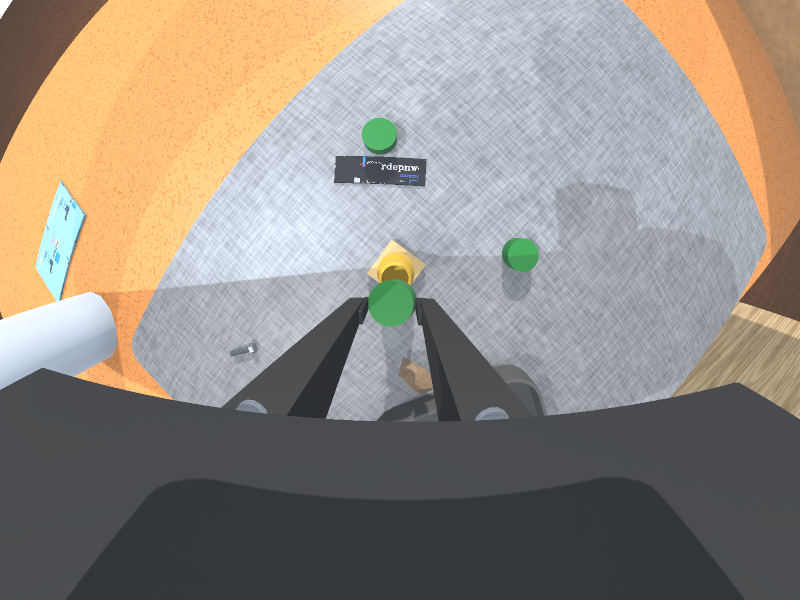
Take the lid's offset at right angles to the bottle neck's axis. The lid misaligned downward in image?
Yes

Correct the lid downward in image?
No

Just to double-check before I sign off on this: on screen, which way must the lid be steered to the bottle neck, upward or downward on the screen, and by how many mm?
Upward, 11.4 mm

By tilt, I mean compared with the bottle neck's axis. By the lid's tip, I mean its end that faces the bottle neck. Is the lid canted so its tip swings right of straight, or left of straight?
Right

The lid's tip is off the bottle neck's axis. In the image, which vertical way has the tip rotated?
Down

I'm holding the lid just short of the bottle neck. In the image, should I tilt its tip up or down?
Up
